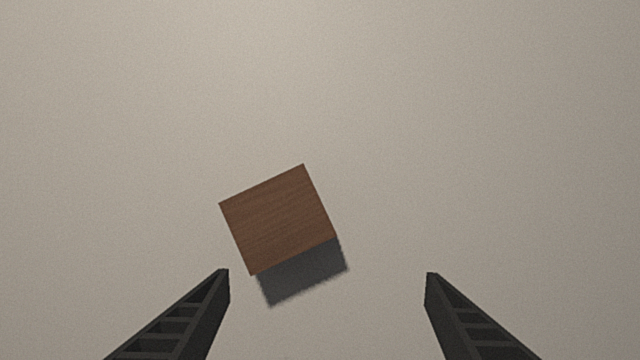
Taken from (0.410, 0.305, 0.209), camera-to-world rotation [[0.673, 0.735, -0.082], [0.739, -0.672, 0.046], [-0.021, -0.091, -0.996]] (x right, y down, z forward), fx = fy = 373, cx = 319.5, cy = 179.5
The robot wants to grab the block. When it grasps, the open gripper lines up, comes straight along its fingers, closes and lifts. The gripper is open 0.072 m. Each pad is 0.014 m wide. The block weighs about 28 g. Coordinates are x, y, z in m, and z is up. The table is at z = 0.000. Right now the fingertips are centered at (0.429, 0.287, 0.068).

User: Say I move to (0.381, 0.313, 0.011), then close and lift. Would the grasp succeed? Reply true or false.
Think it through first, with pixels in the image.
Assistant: Open fingertips: (235, 163) and (369, 165)
Their height above the table: 0.011 m
Way in: clear.
The fingers overlap it by 0.018 m from their tips.
They meet a corner or a slope.
That's too steep for friction to hold.
Answer: false

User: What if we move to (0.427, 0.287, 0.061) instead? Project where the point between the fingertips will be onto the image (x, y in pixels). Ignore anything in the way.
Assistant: (323, 279)

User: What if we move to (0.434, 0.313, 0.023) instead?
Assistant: (373, 240)

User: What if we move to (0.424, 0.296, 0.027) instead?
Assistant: (334, 250)

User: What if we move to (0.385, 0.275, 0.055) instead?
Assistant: (233, 220)
